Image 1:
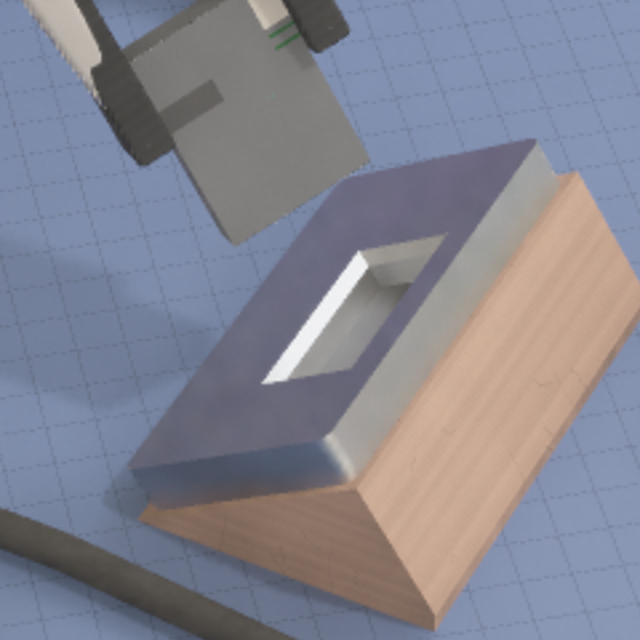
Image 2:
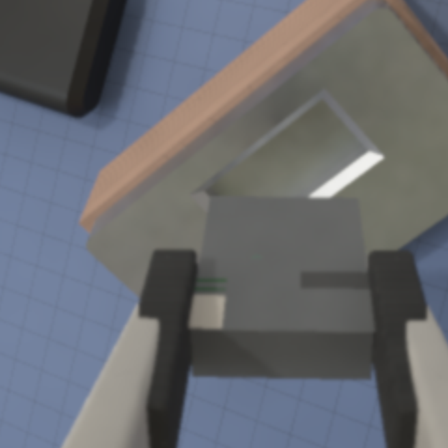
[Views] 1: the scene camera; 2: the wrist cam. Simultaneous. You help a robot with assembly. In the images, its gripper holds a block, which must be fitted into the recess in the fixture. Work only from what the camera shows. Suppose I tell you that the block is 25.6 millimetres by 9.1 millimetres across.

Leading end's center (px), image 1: (296, 198)
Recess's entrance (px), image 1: (354, 308)
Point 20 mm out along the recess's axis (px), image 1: (296, 210)
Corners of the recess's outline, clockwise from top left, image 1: (362, 256), (432, 243), (346, 362), (276, 374)
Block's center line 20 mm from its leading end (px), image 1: (236, 93)
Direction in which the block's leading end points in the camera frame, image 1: [0.50, 0.77, 0.39]
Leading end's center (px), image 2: (284, 218)
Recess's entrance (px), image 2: (285, 176)
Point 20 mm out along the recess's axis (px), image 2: (287, 225)
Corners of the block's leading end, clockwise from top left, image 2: (210, 195), (358, 197), (355, 240), (212, 238)
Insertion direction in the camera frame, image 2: [0.01, -0.43, 0.90]
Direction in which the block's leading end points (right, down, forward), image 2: [0.03, -0.50, 0.87]
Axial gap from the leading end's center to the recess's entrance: 2.30 cm
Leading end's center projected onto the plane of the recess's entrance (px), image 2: (281, 162)
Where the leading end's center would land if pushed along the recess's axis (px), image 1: (364, 311)
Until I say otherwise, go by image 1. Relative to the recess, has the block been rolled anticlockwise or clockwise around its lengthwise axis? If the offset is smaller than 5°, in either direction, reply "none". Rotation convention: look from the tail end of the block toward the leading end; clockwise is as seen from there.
Clockwise
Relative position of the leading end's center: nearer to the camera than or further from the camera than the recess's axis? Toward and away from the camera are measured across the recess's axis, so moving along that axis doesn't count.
Nearer
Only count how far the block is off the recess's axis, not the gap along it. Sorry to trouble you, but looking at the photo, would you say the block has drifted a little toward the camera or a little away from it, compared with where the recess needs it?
toward
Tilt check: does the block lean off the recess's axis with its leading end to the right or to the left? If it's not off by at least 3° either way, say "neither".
neither
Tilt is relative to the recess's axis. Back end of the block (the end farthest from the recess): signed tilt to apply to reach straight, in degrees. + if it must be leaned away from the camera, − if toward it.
-4.5°
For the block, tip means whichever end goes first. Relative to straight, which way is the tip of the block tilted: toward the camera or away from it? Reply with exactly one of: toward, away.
toward
